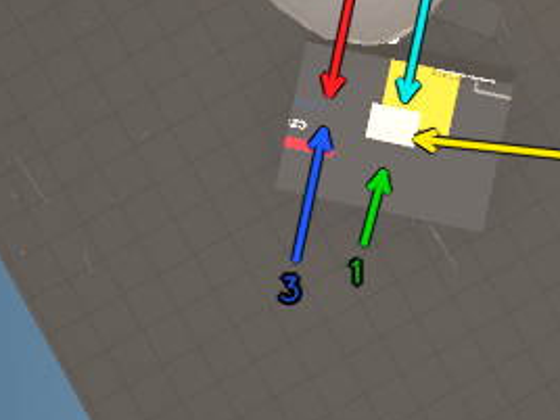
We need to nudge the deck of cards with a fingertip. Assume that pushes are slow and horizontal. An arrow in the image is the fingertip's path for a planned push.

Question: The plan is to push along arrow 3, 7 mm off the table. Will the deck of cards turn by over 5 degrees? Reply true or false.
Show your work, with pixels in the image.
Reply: The push goes from (296, 259) to (323, 130).
In the image, it goes mostly up.
The center of mass is at (394, 135).
The push's line passes left of the center of mass.
Pushing up, left of the center of mass, turns it clockwise.
Answer: true
